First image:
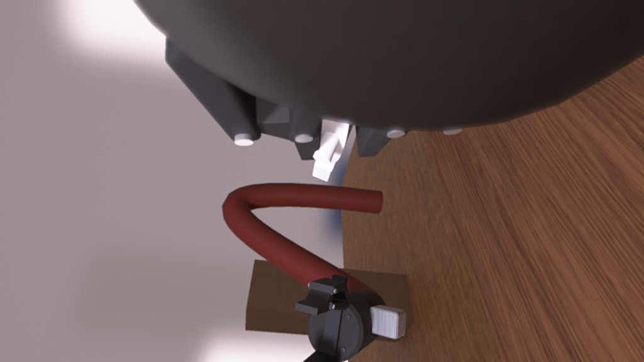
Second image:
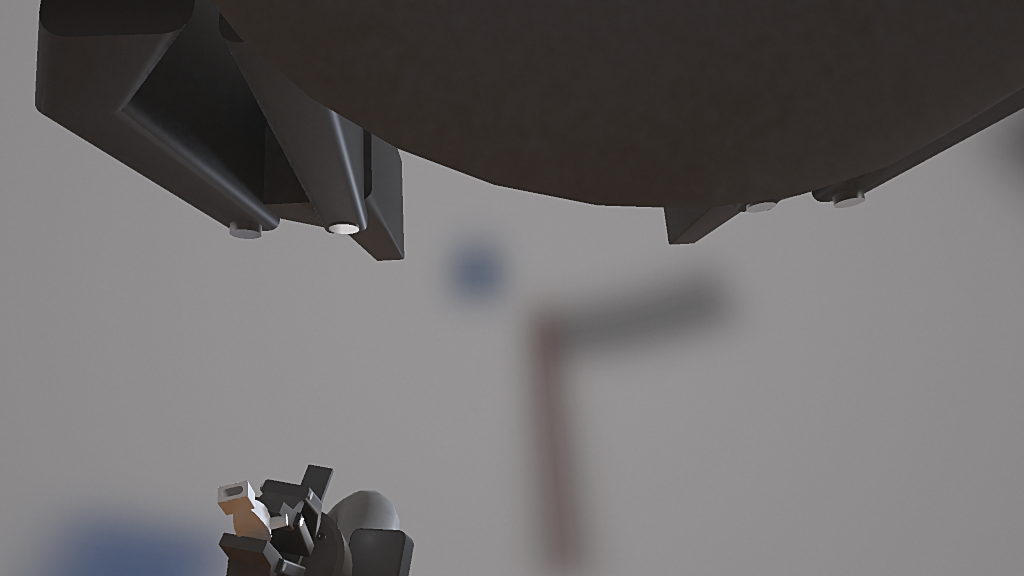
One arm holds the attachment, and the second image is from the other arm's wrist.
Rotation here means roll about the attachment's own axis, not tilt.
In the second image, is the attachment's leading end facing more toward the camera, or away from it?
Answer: Toward

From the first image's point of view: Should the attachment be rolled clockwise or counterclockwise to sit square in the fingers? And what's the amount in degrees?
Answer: Counterclockwise, 26°

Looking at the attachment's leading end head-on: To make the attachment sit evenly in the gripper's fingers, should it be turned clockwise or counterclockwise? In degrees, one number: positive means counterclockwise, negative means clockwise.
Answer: -26

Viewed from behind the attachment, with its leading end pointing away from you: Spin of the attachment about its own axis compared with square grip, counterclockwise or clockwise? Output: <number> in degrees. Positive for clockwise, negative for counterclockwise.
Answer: 26

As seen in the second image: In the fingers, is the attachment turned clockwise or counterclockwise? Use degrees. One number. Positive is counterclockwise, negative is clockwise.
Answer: 26
